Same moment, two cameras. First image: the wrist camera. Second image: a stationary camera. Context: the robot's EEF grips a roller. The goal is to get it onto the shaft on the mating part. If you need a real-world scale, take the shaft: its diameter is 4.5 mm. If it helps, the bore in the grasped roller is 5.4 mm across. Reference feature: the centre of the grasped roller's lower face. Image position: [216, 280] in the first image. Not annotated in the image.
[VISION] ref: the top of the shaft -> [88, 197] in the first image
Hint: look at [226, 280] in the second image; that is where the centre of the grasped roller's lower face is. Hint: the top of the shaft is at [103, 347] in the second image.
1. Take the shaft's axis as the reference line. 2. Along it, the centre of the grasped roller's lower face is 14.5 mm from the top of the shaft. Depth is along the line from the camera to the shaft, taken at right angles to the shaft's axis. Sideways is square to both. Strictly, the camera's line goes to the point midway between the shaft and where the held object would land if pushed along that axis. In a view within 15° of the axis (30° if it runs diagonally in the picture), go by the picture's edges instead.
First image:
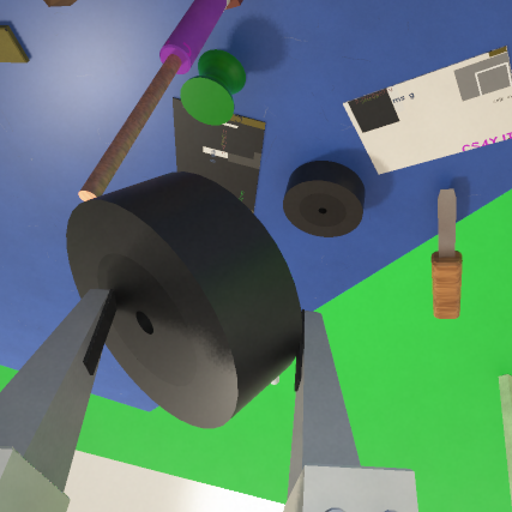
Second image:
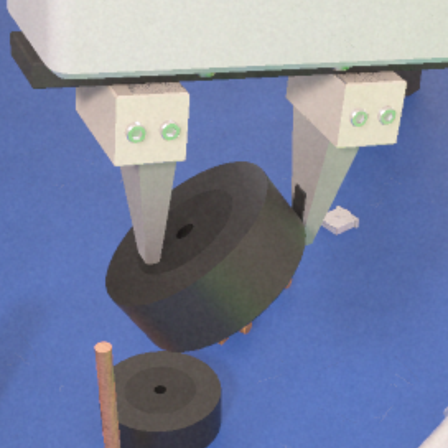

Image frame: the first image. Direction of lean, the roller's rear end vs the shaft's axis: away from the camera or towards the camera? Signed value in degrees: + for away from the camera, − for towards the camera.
-0.9

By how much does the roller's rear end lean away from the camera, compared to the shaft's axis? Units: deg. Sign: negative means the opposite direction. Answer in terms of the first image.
-0.9

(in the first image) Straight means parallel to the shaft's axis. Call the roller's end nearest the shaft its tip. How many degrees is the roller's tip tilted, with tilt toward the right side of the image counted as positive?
34.7°

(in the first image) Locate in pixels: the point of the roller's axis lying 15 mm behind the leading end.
[161, 312]

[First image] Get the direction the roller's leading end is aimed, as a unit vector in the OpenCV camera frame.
[0.57, -0.41, 0.71]

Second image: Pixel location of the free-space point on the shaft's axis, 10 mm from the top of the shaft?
[100, 317]

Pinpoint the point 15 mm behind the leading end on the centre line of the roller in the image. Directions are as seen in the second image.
[193, 242]

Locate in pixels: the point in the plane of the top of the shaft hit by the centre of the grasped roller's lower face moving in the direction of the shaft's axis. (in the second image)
[226, 322]

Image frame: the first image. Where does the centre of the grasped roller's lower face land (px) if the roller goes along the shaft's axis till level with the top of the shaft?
[232, 233]

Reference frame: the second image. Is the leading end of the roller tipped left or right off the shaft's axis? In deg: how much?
Right, 34.6°

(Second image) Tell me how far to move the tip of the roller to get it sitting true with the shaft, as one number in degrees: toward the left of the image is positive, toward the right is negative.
34.6°
